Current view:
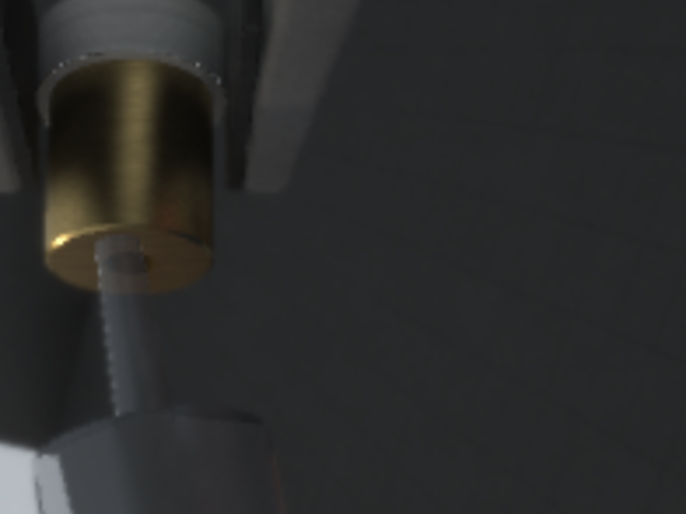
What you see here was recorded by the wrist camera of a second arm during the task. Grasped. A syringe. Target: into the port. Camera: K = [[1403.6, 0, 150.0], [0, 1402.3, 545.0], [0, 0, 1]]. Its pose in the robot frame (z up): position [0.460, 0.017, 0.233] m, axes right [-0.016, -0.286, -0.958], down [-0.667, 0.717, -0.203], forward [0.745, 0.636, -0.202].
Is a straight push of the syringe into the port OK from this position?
No. Swing the syringe's back end 9.0° left and 4.3° away from the camera, pivoting on its tip. Shift the syringe 1.2 mm right and 18.9 mm away from the camera. Then guide it straight in.
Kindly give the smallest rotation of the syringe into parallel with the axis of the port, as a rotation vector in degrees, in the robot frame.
[5, 6, -6]
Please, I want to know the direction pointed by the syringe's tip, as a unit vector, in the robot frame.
[0.84, -0.46, 0.28]
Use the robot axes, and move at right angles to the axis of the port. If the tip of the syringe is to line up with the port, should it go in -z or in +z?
-z
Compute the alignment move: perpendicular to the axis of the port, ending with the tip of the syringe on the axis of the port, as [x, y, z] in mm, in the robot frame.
[11.1, 14.4, -5.2]
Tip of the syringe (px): [117, 245]
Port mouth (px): [129, 263]
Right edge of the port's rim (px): [156, 264]
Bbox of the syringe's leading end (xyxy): [95, 233, 139, 256]
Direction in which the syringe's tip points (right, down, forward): [-0.15, -0.95, 0.28]
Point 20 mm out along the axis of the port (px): [127, 445]
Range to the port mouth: 15.1 cm
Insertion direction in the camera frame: [0.01, -0.98, 0.21]
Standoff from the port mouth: 6.4 mm
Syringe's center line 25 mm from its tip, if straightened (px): [113, 510]
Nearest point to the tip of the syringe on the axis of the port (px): [128, 320]
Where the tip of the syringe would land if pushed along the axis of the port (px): [118, 180]
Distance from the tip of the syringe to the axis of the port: 18.9 mm
